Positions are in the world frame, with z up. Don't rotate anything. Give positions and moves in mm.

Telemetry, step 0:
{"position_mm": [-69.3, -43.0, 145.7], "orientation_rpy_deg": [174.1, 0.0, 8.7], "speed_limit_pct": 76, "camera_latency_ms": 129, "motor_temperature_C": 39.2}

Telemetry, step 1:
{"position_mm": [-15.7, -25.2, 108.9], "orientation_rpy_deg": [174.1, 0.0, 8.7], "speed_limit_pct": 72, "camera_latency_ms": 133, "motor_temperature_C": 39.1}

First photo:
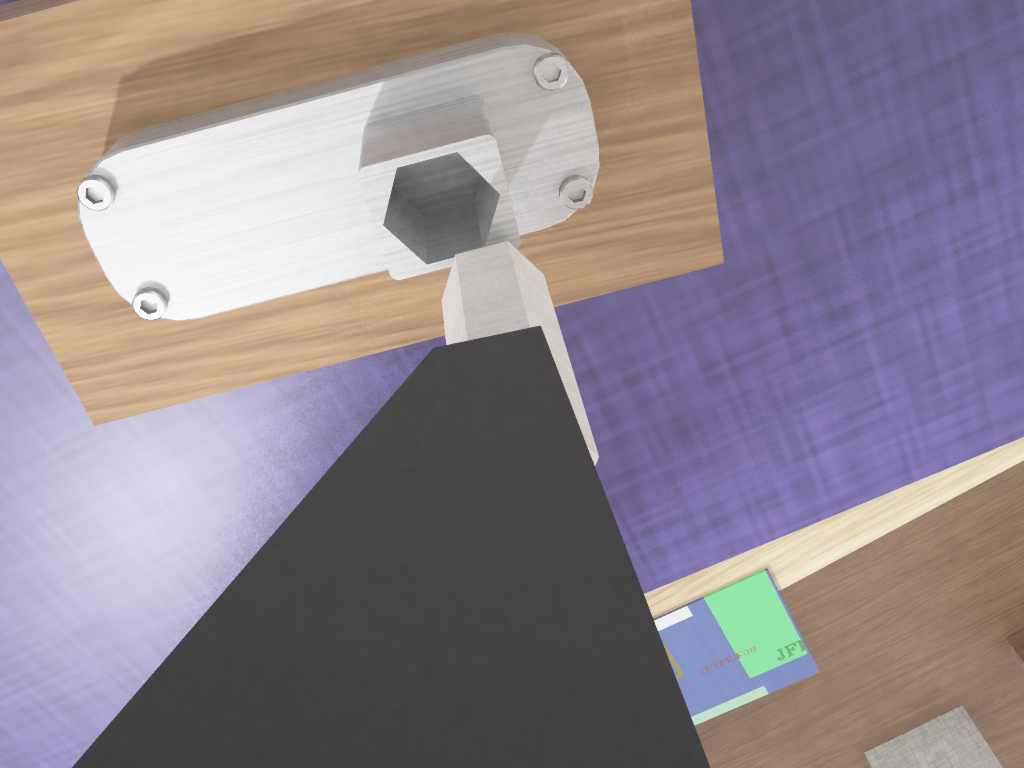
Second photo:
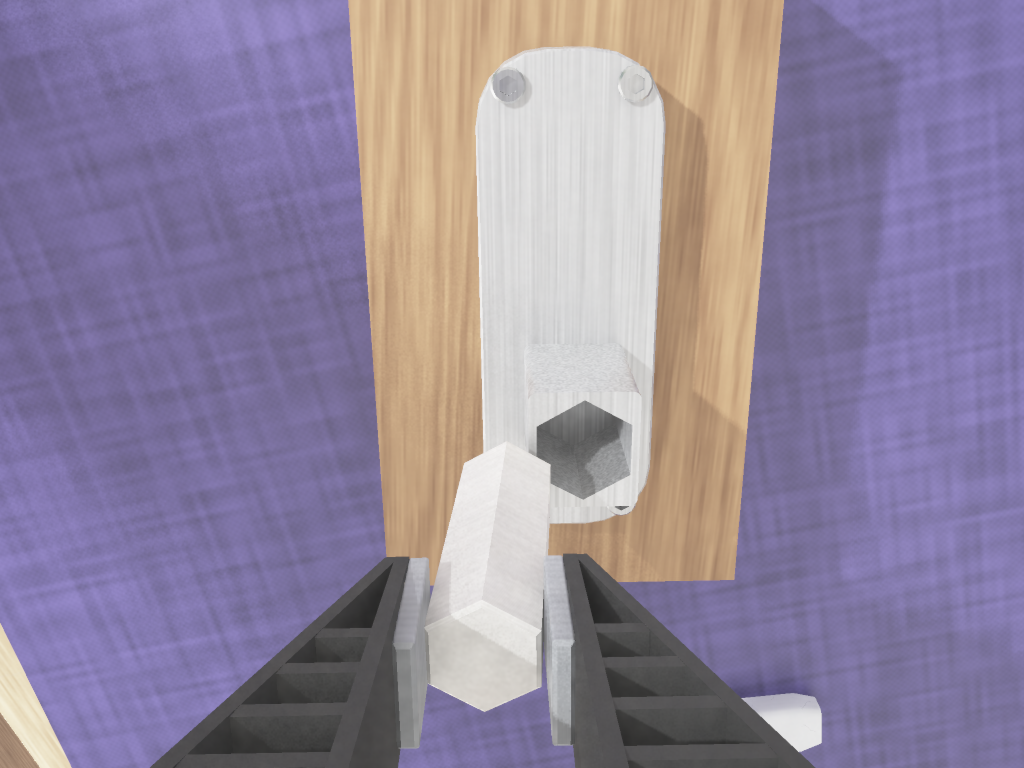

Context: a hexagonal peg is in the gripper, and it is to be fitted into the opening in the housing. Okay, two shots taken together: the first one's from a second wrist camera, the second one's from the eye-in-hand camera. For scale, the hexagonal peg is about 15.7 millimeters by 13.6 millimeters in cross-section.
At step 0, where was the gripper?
[-69.3, -43.0, 145.7]
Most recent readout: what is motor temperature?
39.1 C
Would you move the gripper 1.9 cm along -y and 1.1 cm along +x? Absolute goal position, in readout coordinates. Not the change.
[-4.7, -44.2, 108.9]
